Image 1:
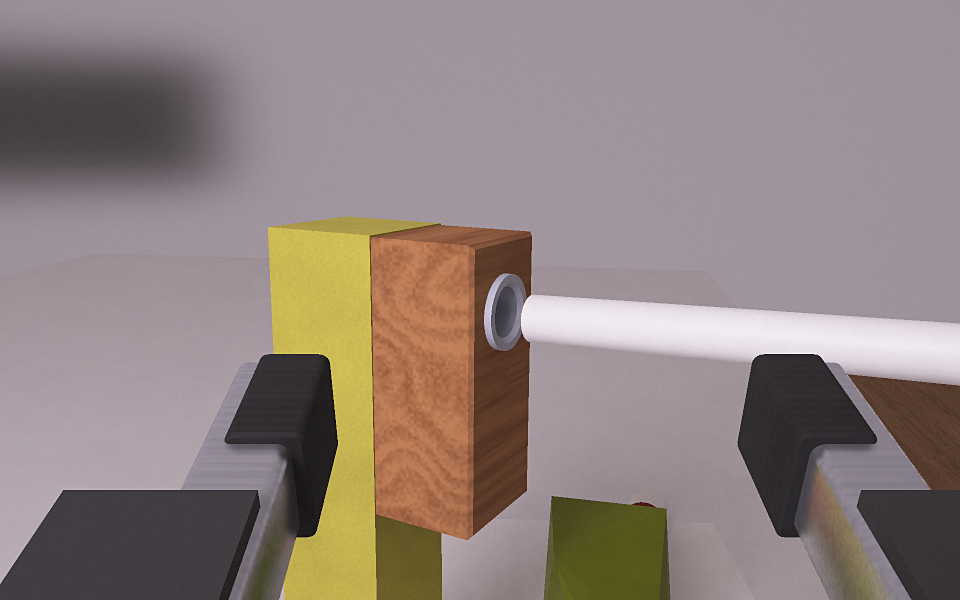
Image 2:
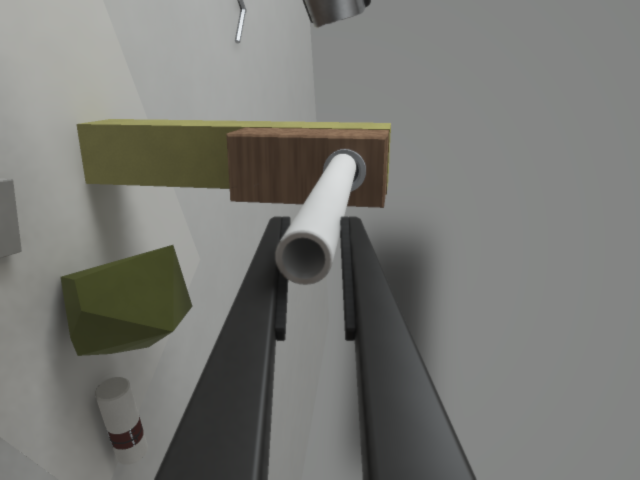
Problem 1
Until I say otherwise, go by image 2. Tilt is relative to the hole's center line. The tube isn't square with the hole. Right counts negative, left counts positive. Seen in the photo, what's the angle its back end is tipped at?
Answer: -3°
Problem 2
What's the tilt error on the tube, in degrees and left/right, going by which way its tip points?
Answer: 3° left
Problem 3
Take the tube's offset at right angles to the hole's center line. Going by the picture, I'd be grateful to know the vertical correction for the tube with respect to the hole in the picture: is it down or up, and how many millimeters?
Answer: Down, 3.5 mm
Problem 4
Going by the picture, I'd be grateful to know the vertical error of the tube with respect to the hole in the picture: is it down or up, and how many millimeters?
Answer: Up, 3.5 mm
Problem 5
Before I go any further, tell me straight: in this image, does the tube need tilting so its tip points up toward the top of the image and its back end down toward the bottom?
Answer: Yes
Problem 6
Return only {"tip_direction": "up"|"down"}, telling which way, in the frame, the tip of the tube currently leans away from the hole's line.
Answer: {"tip_direction": "down"}
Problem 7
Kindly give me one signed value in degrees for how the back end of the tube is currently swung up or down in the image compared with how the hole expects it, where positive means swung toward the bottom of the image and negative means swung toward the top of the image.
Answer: -2°
